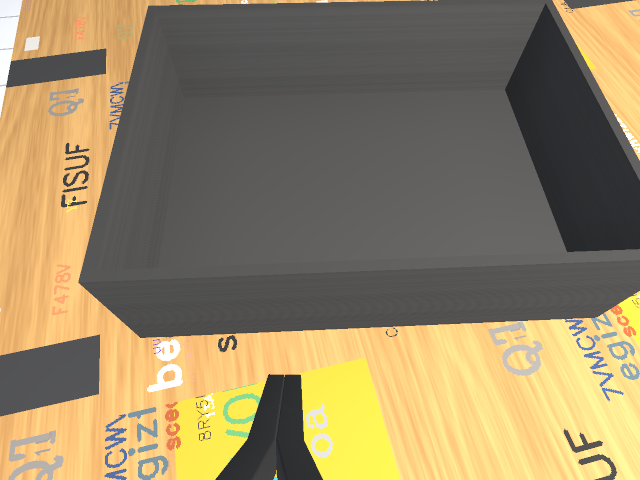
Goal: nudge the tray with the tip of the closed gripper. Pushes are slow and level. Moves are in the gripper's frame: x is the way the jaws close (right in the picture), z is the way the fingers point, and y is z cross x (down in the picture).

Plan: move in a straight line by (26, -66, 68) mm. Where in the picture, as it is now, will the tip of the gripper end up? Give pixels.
(358, 161)

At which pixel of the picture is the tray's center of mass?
(360, 167)

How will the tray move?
It slides along with almost no turn.

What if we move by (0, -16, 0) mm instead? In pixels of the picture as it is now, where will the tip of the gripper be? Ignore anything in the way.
(284, 345)

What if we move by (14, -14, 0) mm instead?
(330, 351)

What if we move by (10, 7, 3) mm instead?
(314, 401)
